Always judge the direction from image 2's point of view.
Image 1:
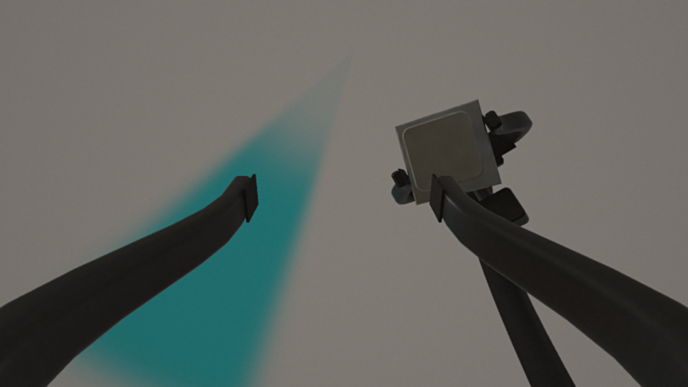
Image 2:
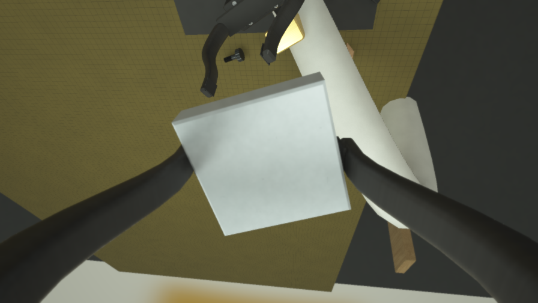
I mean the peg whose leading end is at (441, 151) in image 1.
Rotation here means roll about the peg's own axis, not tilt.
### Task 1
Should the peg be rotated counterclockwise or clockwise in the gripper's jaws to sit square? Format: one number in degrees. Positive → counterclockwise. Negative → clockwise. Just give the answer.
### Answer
-16
